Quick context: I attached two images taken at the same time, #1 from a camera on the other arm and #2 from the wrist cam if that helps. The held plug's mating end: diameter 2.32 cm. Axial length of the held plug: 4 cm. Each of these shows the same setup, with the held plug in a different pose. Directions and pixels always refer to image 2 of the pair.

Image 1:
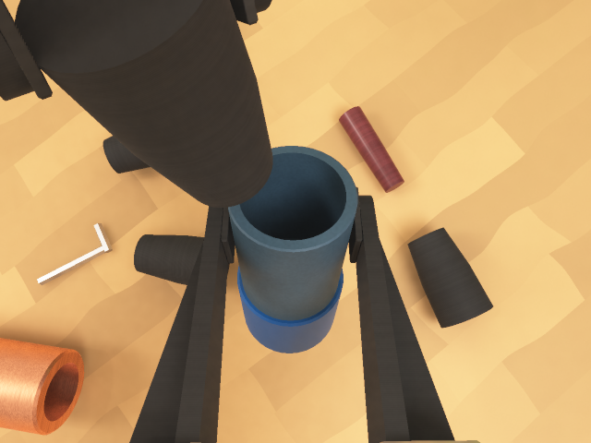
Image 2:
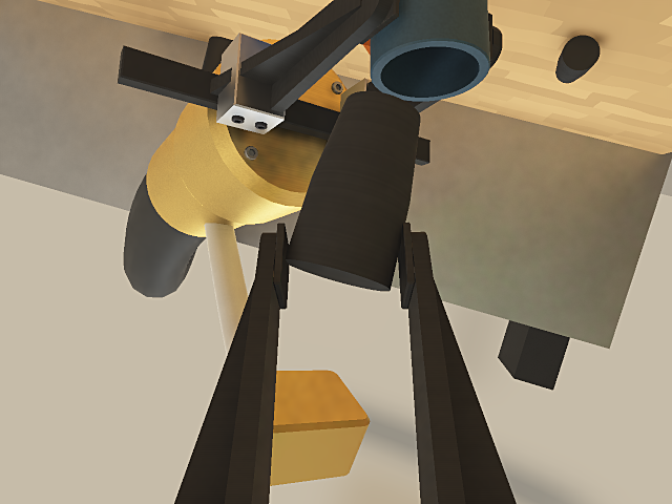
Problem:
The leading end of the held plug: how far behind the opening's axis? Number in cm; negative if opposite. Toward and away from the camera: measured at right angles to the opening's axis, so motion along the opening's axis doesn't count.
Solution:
-0.7
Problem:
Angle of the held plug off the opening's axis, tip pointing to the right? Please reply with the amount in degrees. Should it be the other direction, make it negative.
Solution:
15

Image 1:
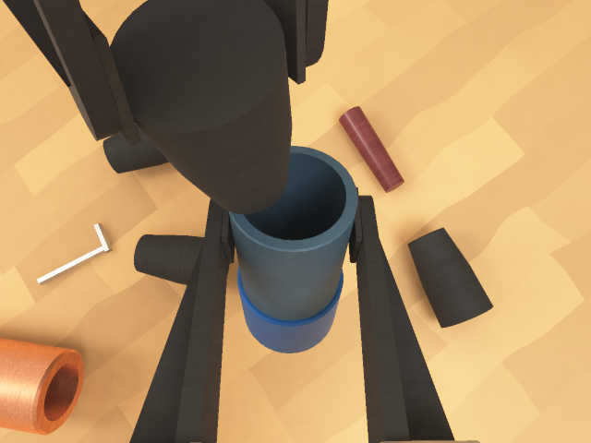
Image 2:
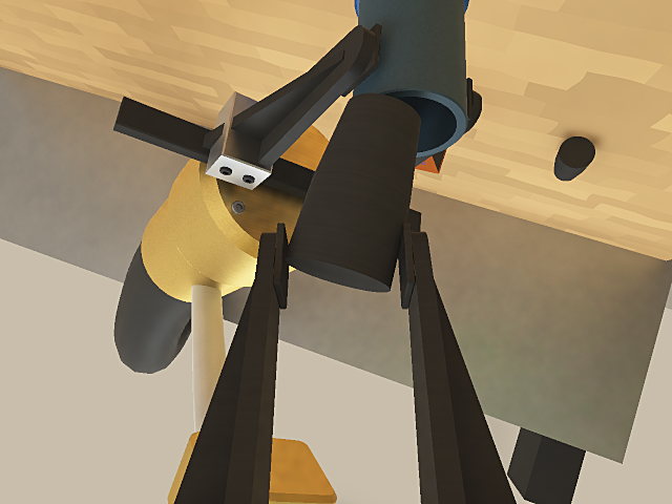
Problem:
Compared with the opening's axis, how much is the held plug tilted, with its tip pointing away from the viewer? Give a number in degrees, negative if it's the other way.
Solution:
-8
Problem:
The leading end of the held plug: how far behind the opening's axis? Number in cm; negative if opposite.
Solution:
-0.8
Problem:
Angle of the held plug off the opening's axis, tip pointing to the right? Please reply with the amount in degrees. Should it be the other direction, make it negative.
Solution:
13

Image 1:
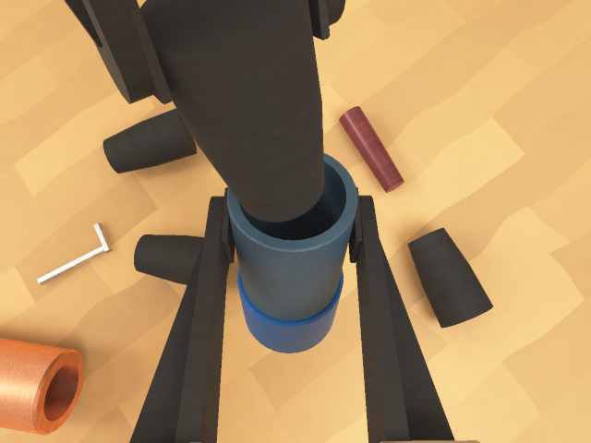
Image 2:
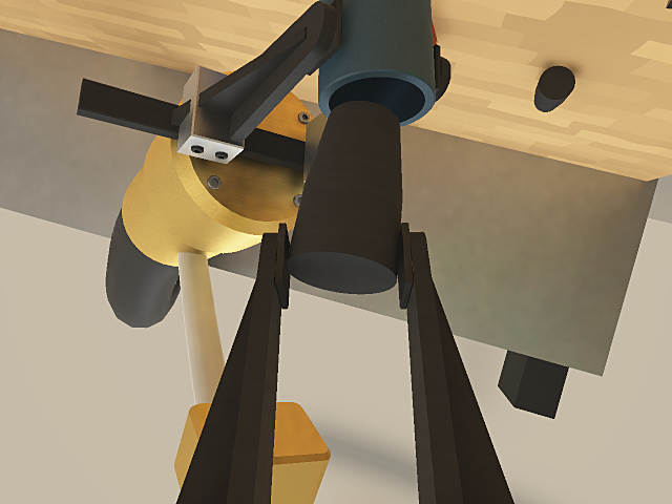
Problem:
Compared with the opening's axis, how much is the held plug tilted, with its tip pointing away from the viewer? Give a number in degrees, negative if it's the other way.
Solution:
10
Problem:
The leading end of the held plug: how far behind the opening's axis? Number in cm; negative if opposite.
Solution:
0.0
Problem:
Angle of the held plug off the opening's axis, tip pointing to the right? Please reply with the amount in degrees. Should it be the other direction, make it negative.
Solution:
8

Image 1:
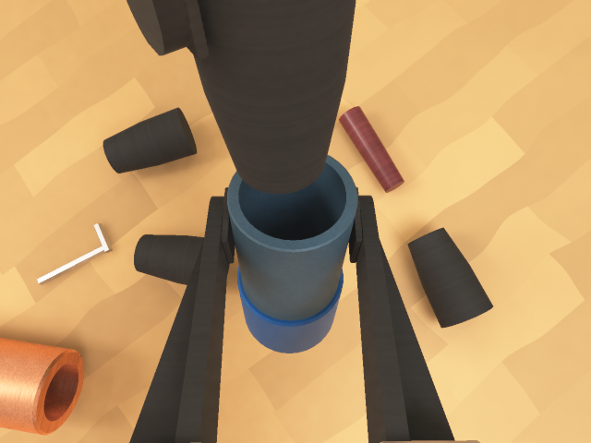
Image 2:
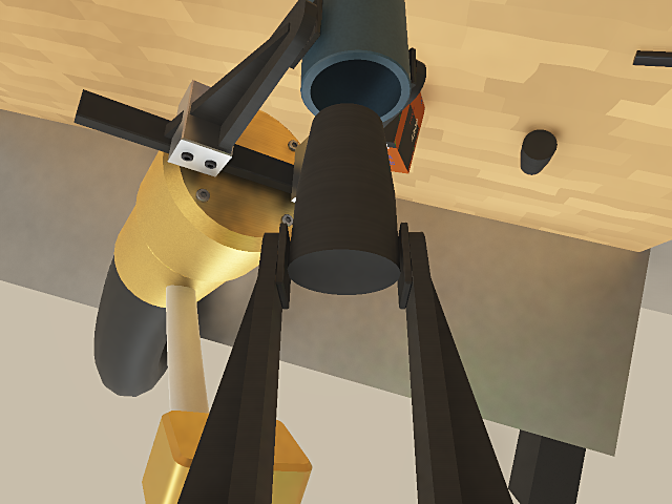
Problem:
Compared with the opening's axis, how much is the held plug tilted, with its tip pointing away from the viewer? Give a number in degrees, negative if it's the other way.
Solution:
2
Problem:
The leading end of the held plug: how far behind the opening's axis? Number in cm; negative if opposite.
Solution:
-0.1
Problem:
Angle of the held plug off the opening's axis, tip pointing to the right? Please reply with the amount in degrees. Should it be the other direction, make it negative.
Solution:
1

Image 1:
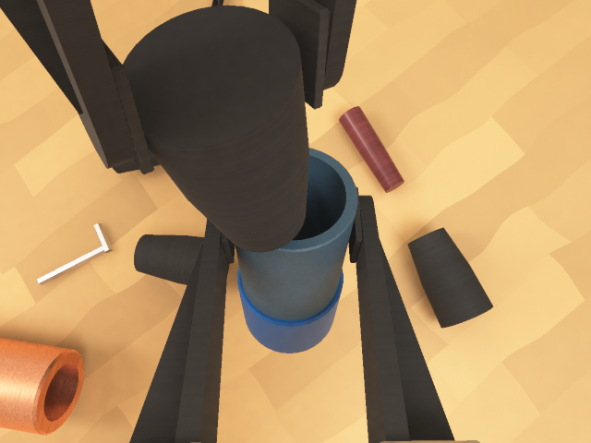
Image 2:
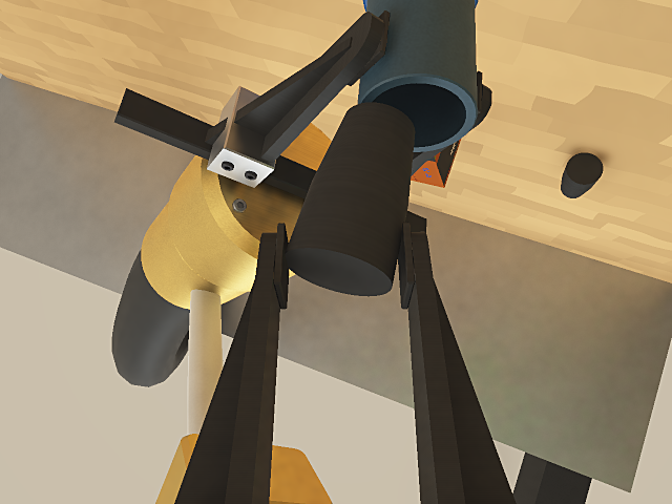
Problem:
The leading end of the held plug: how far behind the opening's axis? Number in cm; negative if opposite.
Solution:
0.1
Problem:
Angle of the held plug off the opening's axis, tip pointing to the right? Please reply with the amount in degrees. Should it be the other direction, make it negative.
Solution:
10

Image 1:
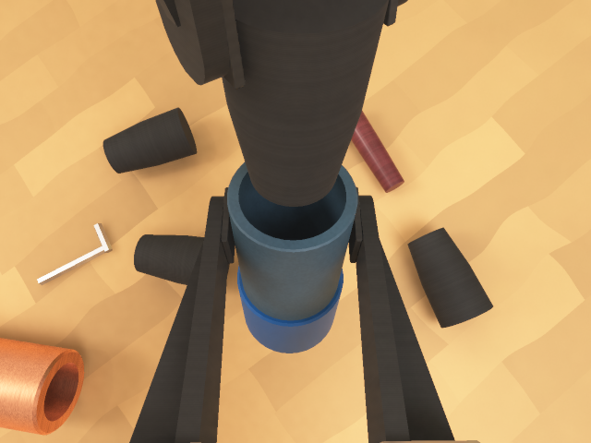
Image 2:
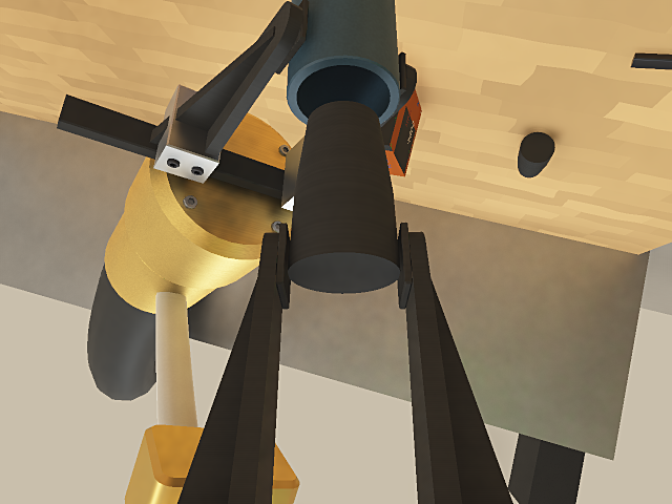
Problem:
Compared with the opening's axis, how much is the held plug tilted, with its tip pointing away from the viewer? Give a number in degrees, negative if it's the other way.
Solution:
0
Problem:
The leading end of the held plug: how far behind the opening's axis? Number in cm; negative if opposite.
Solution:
0.0
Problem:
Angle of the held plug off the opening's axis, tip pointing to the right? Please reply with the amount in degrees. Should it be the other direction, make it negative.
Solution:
0
